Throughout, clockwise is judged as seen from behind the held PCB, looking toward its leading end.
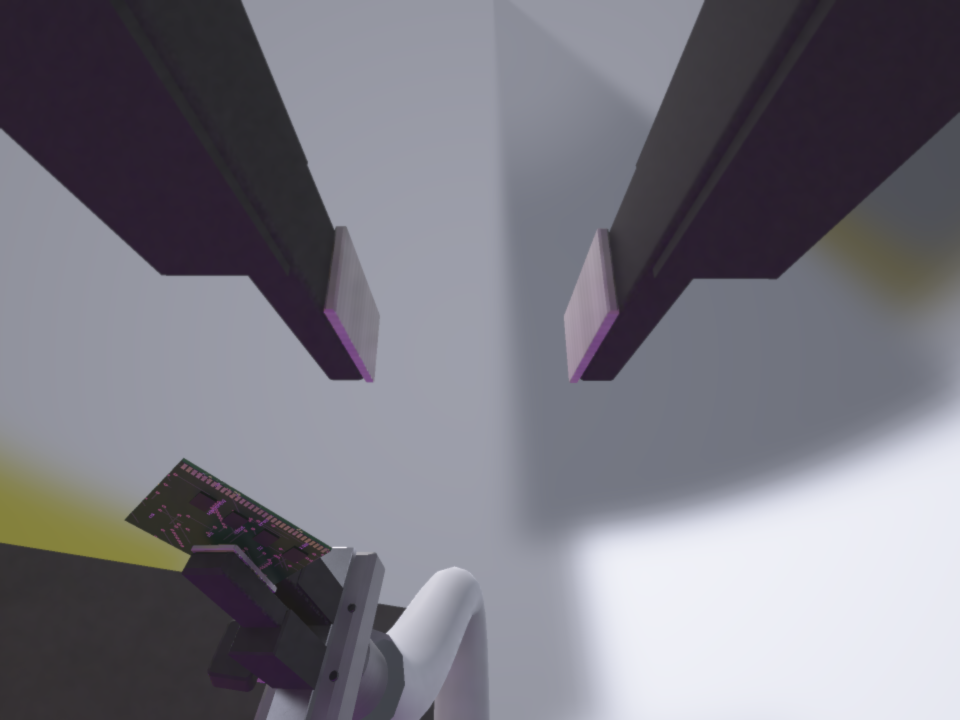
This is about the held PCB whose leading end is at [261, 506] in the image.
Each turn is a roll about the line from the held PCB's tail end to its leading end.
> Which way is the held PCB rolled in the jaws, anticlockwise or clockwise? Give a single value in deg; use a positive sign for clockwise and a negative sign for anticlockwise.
-5
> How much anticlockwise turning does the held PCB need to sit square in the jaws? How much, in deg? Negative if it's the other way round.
-5
